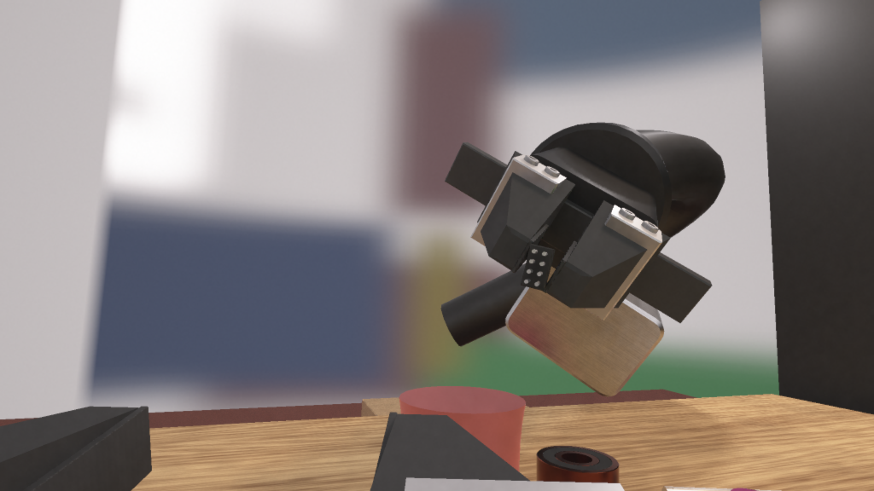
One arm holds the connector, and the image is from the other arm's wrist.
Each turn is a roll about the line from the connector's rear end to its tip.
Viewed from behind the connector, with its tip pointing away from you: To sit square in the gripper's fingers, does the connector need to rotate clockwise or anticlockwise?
anticlockwise

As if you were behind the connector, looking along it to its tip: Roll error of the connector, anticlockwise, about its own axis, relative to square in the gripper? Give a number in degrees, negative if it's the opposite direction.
-18

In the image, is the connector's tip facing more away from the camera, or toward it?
toward

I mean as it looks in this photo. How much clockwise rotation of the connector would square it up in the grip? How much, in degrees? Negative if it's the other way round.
18
